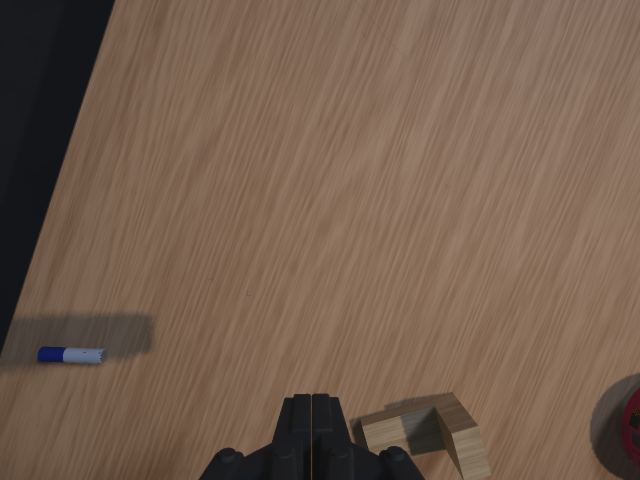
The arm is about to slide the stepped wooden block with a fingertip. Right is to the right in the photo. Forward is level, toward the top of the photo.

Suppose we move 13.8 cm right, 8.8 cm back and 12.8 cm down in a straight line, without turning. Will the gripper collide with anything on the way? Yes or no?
Yes
